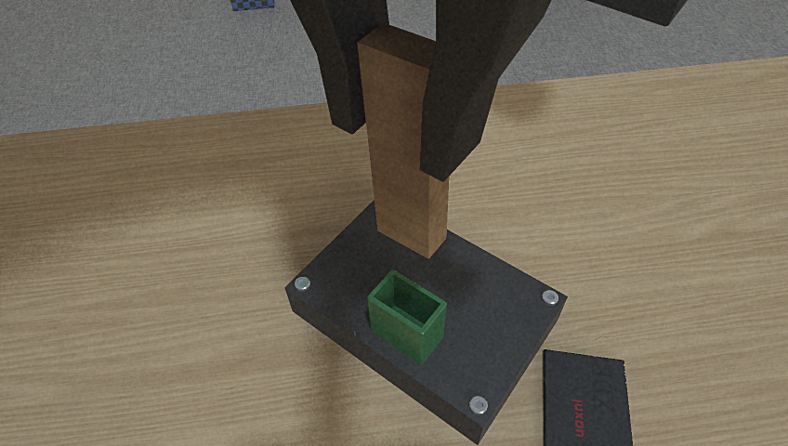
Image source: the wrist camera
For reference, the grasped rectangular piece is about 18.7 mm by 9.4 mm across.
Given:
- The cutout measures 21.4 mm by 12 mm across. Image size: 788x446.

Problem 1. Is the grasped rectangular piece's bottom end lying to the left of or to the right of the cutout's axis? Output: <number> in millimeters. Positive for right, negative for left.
2
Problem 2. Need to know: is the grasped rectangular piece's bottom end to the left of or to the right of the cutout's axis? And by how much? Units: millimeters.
Right, 2 mm
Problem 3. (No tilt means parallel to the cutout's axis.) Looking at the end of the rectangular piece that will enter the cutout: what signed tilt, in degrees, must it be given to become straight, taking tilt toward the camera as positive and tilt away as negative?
-2°
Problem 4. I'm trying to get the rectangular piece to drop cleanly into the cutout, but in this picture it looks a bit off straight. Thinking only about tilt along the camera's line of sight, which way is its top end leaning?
Away from the camera
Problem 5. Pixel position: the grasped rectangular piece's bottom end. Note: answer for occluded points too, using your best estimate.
(411, 234)
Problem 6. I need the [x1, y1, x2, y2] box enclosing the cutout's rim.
[373, 274, 440, 328]
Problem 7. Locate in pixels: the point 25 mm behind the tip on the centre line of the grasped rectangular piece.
(409, 175)
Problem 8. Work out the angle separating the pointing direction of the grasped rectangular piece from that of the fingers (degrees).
3 degrees
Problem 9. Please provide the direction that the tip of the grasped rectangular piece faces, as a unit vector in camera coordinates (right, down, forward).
[0.05, 0.65, 0.76]
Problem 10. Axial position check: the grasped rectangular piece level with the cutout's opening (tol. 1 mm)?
No
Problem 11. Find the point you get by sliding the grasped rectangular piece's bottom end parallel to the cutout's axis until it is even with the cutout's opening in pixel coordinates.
(411, 302)
